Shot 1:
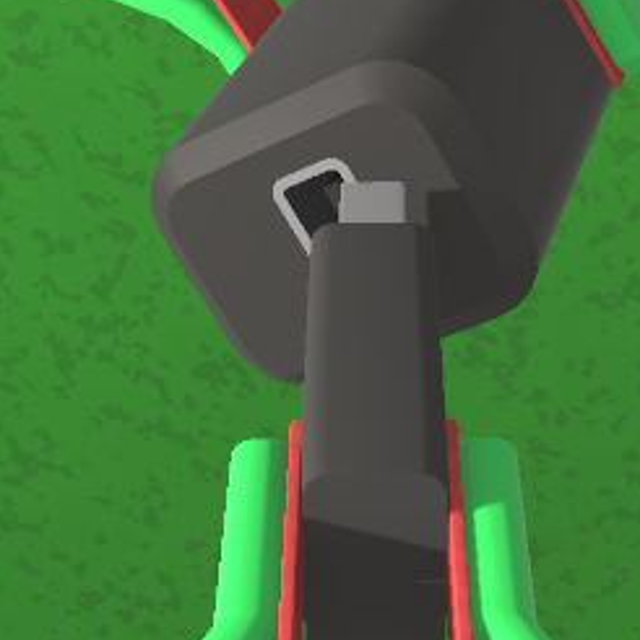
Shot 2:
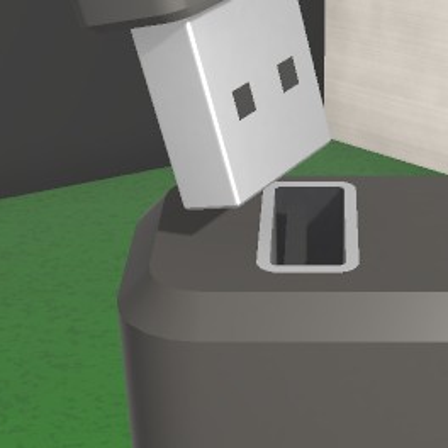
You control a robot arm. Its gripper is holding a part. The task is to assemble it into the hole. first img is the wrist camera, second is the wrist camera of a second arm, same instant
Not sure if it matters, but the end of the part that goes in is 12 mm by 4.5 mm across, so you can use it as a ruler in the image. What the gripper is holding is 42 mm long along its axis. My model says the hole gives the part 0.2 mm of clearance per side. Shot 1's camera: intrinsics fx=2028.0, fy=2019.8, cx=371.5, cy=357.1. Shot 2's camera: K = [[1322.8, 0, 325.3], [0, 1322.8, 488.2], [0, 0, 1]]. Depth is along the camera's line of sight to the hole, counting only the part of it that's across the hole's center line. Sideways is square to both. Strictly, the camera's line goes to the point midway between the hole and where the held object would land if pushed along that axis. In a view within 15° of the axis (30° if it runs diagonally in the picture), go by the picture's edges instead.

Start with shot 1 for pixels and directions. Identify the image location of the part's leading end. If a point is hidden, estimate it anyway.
[372, 255]

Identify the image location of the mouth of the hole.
[349, 247]

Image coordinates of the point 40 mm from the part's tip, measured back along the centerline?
[375, 586]

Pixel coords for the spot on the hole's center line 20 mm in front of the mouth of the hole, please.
[269, 385]

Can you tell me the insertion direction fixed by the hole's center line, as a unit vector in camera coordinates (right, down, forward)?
[0.26, -0.50, 0.82]

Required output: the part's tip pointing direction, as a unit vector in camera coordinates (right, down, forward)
[0.00, -0.50, 0.86]

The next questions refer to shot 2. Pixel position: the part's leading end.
[260, 175]

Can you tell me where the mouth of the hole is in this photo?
[308, 224]

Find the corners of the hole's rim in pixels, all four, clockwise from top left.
[275, 186], [344, 186], [346, 266], [269, 266]

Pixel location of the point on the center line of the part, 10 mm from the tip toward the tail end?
[219, 22]

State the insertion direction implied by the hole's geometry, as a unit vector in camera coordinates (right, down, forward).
[0.00, 0.80, 0.59]

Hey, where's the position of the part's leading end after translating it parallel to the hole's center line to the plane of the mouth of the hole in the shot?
[262, 224]

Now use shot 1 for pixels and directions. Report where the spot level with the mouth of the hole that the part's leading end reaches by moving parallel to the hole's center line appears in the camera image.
[385, 233]

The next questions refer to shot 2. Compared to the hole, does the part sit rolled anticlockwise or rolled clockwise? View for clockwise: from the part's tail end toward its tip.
clockwise

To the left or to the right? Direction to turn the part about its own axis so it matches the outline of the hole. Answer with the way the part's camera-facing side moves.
right

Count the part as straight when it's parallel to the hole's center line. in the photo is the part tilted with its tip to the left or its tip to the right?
right

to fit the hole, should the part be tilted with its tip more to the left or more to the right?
left

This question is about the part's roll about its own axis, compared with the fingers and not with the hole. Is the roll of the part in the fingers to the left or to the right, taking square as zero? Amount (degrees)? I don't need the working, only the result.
0°

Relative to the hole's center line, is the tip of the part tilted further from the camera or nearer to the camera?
nearer

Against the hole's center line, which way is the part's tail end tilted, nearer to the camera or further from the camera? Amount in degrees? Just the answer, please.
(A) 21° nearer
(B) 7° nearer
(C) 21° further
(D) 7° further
D

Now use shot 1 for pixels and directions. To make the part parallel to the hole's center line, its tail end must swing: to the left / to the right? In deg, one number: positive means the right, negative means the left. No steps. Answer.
-13

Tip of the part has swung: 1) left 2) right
1
